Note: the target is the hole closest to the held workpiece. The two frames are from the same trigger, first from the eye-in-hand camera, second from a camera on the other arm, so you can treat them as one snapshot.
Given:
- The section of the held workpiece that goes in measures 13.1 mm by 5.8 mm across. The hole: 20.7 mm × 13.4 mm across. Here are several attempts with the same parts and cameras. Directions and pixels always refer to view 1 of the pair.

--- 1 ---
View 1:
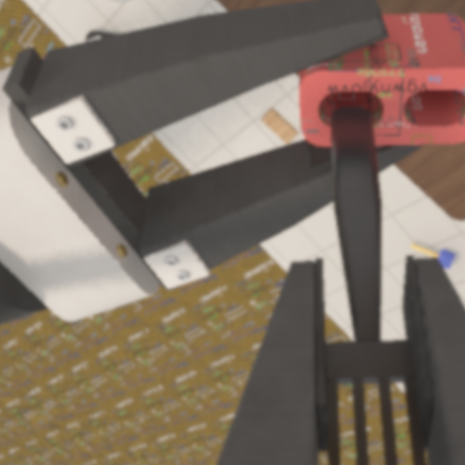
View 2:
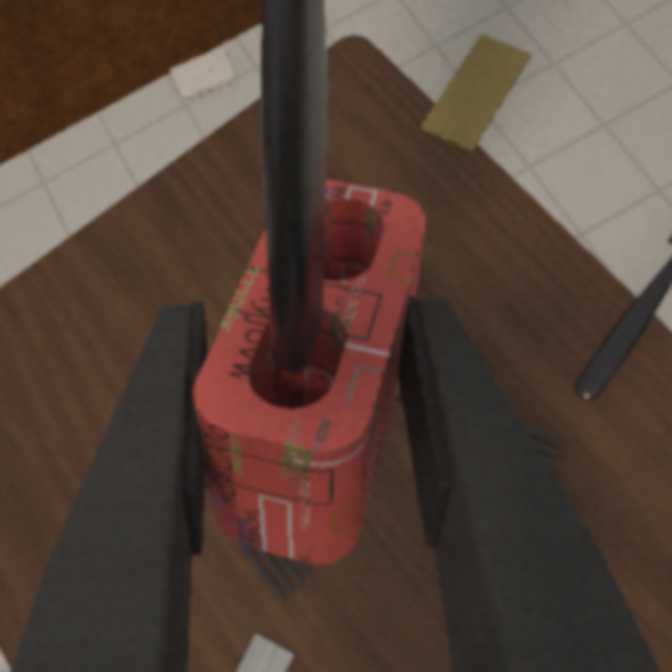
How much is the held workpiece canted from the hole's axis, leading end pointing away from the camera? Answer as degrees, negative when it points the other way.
0
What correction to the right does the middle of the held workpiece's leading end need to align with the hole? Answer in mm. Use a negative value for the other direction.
0.0
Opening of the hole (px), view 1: (351, 110)
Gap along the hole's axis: 0.2 mm

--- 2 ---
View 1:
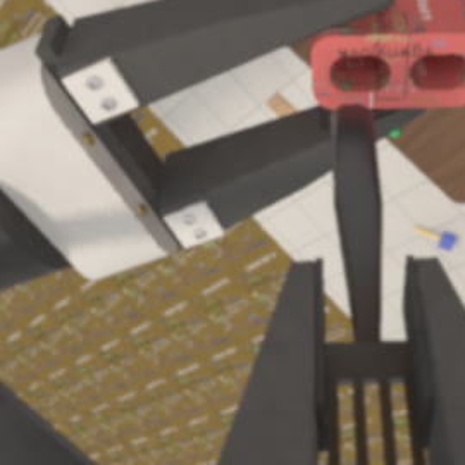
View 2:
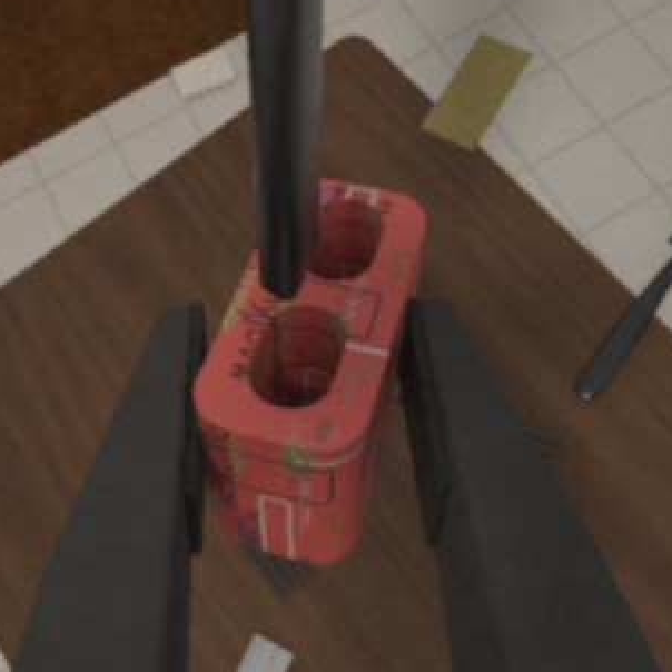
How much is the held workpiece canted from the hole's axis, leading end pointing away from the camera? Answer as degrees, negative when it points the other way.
0
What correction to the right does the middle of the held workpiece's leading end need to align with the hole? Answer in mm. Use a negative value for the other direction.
3.6
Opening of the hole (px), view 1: (359, 74)
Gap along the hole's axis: 20.7 mm

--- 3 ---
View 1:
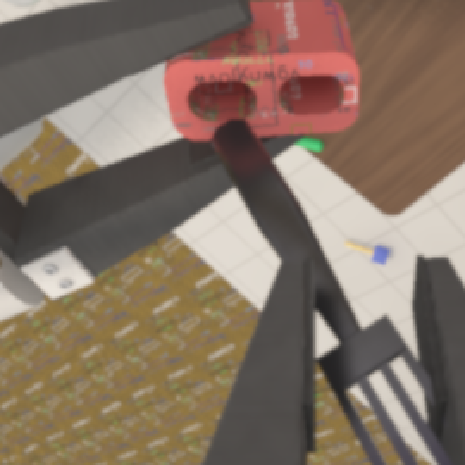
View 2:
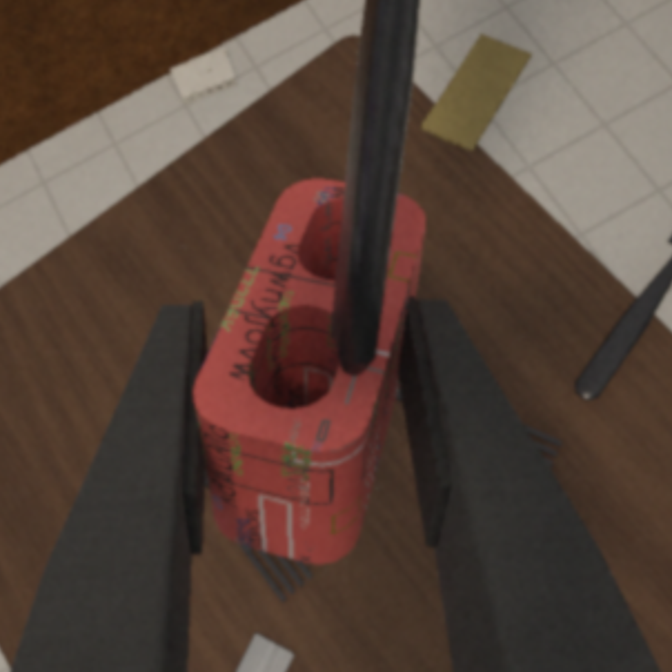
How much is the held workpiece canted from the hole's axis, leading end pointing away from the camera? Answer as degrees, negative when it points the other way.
3
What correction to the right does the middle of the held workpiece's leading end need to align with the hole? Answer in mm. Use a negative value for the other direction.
-1.3
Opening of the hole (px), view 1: (222, 101)
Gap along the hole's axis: 1.3 mm

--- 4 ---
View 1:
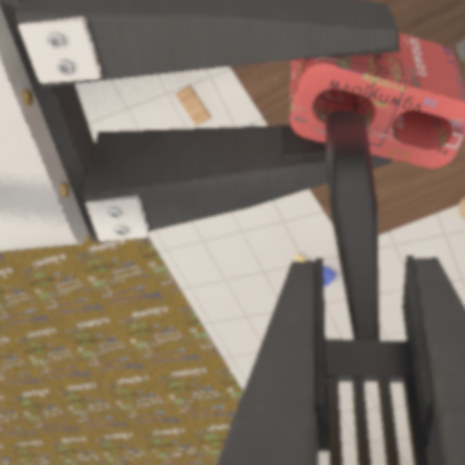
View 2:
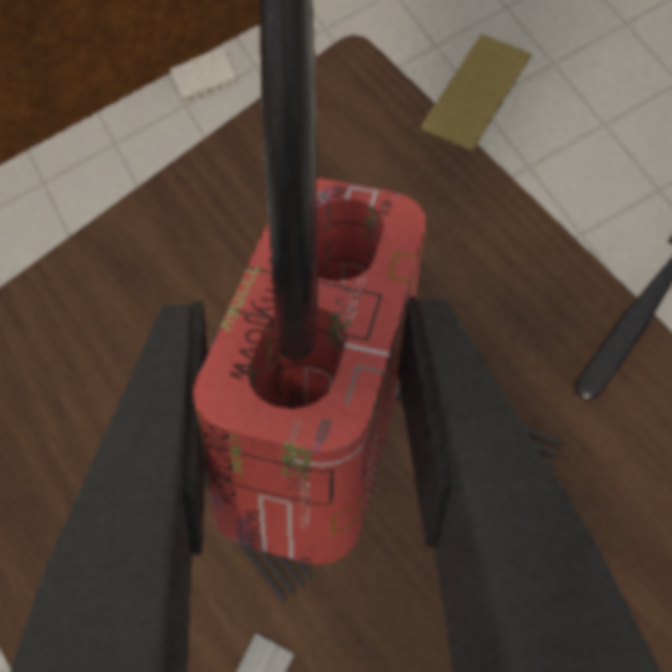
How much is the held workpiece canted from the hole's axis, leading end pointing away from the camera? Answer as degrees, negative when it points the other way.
1
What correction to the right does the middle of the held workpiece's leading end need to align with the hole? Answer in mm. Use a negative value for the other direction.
-0.1
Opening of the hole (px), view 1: (344, 110)
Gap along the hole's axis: 3.1 mm

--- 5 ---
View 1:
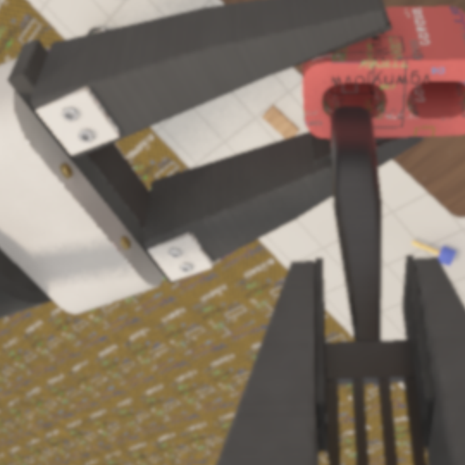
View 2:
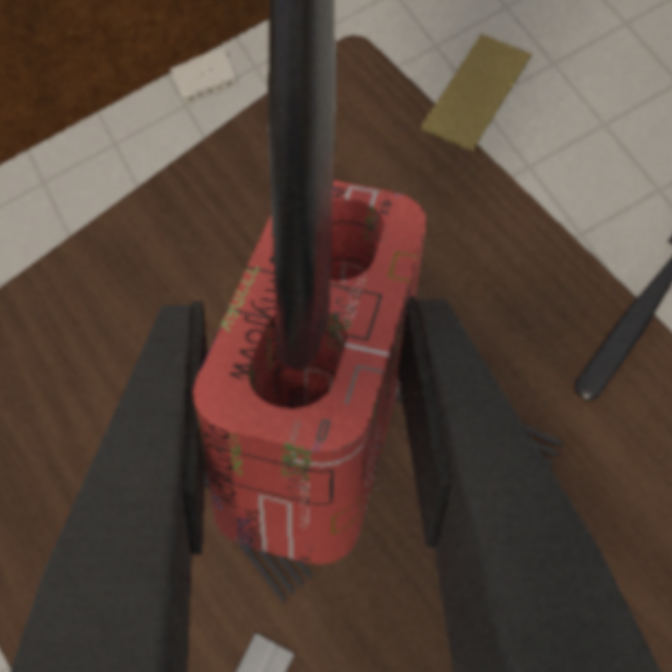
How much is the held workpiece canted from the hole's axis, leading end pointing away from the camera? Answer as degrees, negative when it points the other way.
0
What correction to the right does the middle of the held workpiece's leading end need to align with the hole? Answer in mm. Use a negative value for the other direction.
1.3
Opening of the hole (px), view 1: (354, 102)
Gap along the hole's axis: 2.8 mm
